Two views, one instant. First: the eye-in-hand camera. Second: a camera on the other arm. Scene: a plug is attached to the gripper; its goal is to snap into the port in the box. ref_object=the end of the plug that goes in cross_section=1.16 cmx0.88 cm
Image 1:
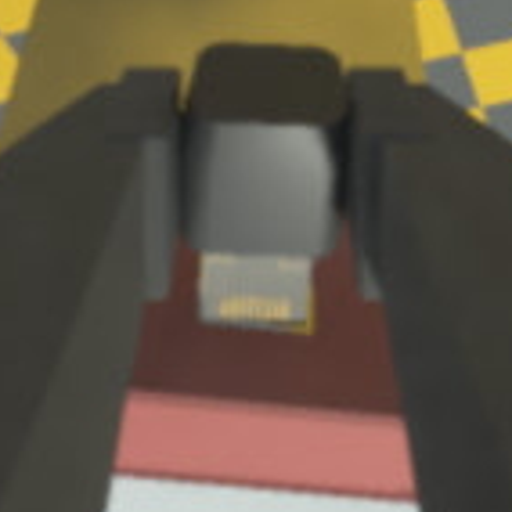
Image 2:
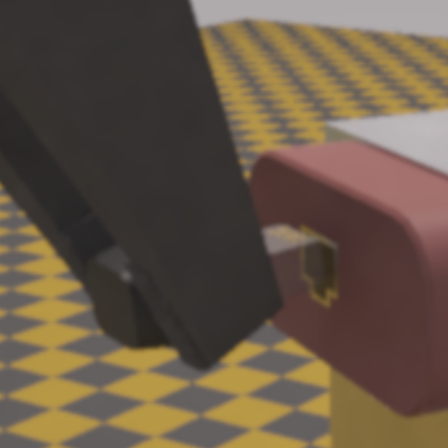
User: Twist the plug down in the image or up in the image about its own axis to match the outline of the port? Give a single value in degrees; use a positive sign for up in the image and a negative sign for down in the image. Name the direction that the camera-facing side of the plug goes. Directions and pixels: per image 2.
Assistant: 0.1
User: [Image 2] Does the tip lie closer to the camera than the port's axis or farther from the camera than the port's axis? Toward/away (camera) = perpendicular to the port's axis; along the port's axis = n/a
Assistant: closer
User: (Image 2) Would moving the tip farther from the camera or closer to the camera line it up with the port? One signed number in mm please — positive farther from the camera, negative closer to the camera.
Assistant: 1.2
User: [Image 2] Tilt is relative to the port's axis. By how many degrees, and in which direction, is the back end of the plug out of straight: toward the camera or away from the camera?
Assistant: 5.4°, toward the camera
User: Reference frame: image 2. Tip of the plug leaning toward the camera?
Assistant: No
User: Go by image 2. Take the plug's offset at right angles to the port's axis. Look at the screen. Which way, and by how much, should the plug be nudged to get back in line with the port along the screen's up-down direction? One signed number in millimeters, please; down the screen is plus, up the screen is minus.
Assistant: +1.8 mm
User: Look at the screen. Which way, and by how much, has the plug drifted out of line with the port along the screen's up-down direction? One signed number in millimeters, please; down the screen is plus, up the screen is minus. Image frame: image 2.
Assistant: -1.8 mm
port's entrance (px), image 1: (256, 293)
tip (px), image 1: (254, 295)
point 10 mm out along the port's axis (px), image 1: (270, 244)
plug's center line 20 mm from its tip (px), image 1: (262, 175)
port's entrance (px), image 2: (319, 261)
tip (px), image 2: (303, 252)
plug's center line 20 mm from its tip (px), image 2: (191, 282)
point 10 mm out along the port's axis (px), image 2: (261, 269)
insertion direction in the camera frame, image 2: [0.89, -0.20, 0.41]
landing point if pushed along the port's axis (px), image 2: (320, 249)
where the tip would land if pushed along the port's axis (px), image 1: (250, 309)
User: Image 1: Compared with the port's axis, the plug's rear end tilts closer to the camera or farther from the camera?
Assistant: farther
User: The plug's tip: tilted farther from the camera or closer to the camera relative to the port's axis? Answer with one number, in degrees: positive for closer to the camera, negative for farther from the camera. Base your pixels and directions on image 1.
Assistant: 2.9
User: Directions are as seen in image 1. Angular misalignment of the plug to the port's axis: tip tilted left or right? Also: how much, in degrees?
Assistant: 8.0° right
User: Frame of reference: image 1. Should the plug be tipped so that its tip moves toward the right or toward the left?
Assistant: Its tip should move toward the left.
